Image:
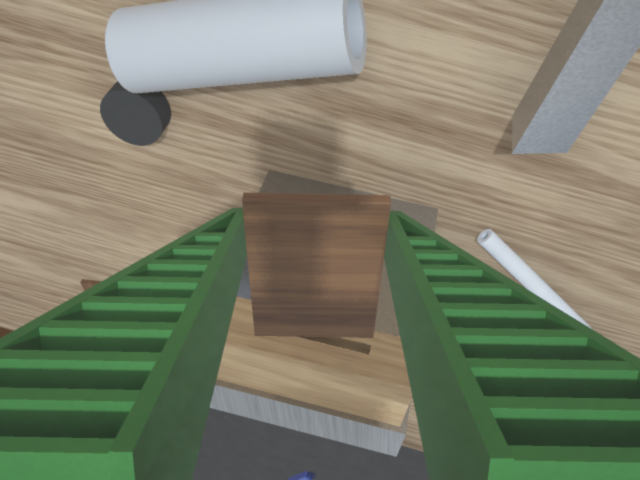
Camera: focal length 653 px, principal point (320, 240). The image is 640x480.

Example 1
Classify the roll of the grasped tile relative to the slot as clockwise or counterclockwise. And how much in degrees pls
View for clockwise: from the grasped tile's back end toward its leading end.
12° counterclockwise
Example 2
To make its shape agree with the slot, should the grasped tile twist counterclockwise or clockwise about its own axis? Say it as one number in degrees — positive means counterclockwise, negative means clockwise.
-12
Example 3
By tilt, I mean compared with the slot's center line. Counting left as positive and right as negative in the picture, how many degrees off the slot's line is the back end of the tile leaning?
5°
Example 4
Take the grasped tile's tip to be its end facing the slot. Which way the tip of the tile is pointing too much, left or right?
It points too much to the right.
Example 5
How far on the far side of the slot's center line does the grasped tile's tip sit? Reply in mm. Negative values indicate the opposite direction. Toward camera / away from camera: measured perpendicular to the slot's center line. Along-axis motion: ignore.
-14
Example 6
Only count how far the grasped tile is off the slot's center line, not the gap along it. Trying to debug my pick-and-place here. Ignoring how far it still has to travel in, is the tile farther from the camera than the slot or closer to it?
Closer
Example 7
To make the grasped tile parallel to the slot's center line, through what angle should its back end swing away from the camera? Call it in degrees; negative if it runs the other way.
1
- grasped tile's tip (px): (314, 333)
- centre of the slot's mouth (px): (317, 336)
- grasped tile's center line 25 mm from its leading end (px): (315, 285)
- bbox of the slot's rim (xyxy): [263, 318, 371, 354]
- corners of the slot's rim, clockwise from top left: (266, 318), (371, 345), (369, 354), (263, 327)
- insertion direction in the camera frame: [-0.11, 0.69, 0.72]
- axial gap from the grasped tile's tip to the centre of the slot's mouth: 21 mm
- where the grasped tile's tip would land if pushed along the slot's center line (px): (308, 367)
